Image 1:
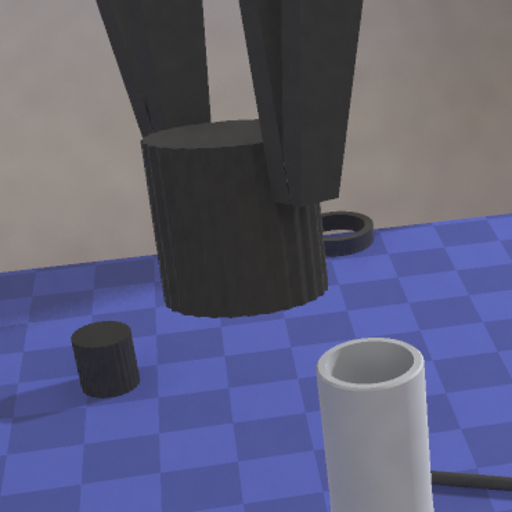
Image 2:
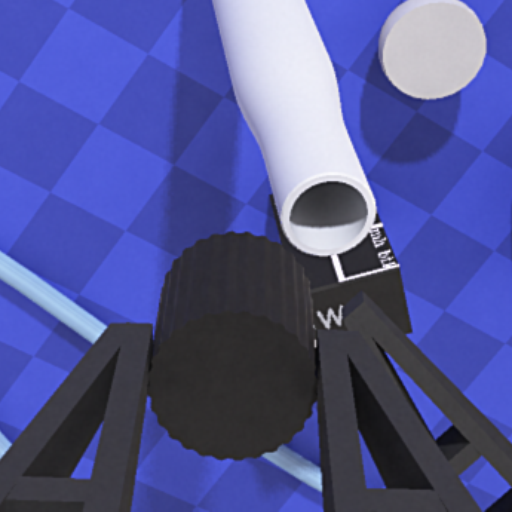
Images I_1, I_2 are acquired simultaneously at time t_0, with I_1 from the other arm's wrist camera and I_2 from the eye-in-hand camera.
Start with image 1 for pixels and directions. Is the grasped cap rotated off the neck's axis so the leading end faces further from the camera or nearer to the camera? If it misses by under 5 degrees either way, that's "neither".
nearer

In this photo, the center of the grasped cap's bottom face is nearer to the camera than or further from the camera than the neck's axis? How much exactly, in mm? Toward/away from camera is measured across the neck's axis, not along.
5.8 mm further

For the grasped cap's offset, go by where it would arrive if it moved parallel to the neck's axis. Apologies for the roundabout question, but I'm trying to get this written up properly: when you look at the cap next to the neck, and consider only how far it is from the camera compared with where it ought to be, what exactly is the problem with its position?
It's too far from the camera
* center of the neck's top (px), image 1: x=369, y=361
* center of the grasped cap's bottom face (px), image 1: x=247, y=293
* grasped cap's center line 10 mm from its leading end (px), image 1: x=236, y=205
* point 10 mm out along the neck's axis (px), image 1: x=362, y=281
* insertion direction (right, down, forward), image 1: [0.03, 0.85, 0.52]
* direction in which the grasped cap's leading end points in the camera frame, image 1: [0.05, 0.93, 0.37]
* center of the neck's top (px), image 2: x=328, y=215
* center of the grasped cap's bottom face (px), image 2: x=236, y=299
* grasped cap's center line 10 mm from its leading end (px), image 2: x=234, y=346
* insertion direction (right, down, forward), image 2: [-0.14, -0.36, 0.92]
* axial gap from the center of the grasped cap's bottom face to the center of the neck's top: 7.1 mm
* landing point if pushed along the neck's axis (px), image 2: x=230, y=265
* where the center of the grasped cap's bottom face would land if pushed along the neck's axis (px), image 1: x=255, y=349

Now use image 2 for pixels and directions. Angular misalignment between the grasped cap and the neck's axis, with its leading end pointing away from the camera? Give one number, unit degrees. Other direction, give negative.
8

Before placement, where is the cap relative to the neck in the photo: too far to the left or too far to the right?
It's too far to the left.

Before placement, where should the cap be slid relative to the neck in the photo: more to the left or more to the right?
It should be slid more to the right.
